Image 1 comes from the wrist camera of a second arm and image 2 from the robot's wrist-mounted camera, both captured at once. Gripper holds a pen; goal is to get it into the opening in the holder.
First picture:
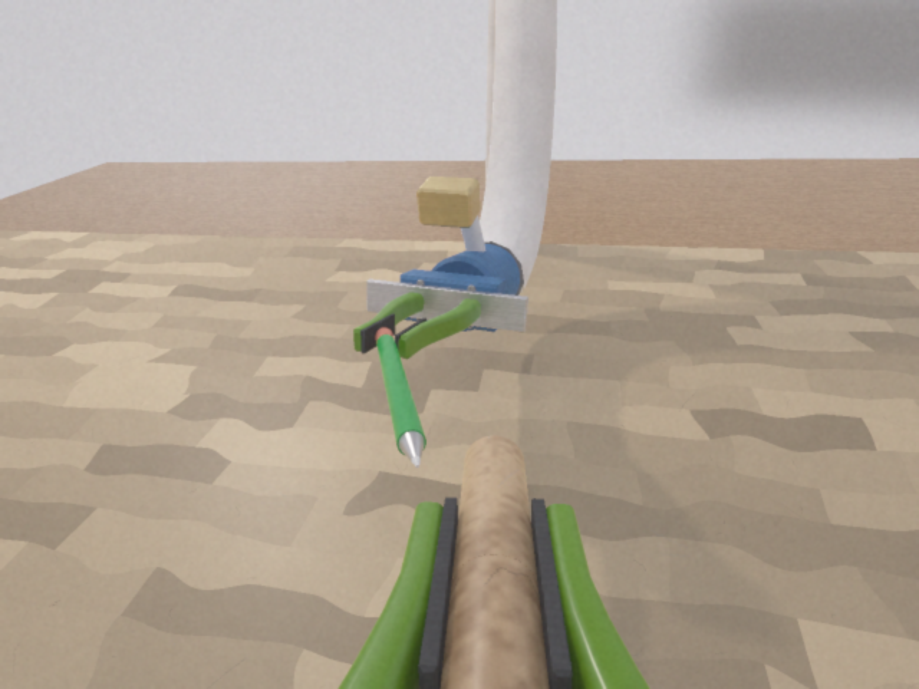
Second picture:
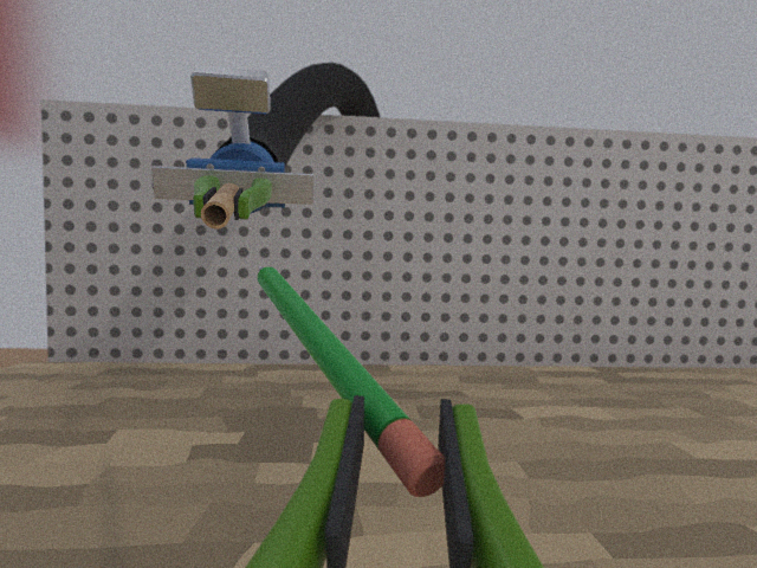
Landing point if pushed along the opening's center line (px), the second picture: (262, 250)
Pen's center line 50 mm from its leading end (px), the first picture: (400, 398)

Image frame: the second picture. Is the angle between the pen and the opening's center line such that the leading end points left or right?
Left

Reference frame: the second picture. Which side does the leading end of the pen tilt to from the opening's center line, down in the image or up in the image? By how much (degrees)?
Up, 1°

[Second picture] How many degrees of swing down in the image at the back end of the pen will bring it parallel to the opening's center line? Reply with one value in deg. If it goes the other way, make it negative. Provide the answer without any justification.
-1
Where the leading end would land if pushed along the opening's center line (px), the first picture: (400, 527)
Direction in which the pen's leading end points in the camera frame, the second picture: [-0.46, -0.33, 0.83]
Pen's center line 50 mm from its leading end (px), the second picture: (293, 309)
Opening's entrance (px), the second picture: (215, 215)

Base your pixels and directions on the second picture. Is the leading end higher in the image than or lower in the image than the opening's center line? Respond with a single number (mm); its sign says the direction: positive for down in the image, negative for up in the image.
+18.2

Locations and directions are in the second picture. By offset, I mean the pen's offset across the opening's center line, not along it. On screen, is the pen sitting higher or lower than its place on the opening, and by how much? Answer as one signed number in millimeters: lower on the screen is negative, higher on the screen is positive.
-18.2 mm
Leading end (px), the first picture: (417, 466)
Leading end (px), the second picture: (260, 267)
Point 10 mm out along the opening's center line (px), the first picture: (494, 441)
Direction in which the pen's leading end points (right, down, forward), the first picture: [0.21, 0.30, -0.93]

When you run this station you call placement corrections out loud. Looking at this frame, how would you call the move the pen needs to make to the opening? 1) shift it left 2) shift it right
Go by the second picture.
1
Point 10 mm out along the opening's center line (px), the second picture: (212, 219)
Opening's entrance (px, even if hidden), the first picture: (494, 462)

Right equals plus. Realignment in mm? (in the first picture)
18.1 mm
